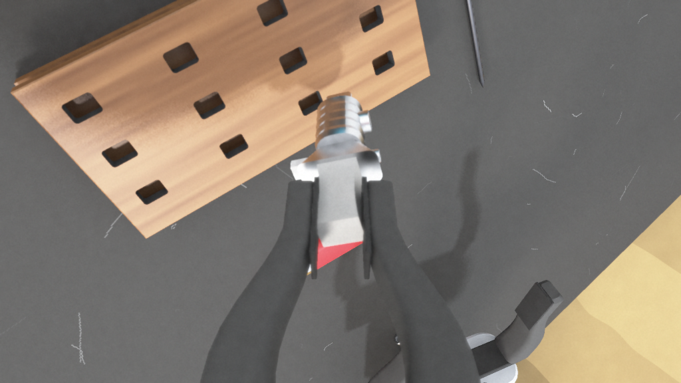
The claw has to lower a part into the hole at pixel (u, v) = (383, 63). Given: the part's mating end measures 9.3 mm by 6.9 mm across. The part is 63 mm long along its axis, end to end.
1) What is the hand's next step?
Tilt the part's tail end 24 degrees up in the image and 15 degrees away from the camera, pivoting on its leading end. Roll it 3 degrees counterclockwise, as seen from its tail end. Move the part 21.0 mm up in the image and 19.4 mm away from the camera. Then push it straight in.

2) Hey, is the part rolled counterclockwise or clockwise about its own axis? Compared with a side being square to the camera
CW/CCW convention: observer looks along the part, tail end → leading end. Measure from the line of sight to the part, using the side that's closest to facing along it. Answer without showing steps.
Counterclockwise

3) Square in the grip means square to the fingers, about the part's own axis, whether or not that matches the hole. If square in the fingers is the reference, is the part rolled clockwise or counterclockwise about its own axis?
Counterclockwise

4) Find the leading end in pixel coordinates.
(340, 101)

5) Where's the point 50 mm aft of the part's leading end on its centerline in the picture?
(340, 198)

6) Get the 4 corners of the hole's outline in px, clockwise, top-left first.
(371, 60), (391, 49), (395, 65), (375, 76)

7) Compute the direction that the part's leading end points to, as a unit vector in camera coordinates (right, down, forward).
[0.00, -0.71, 0.71]

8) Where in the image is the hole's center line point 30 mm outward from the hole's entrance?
(425, 85)

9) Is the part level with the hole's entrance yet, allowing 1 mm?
No

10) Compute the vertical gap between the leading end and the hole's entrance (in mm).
16.7 mm

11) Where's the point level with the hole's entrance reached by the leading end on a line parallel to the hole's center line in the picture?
(321, 86)
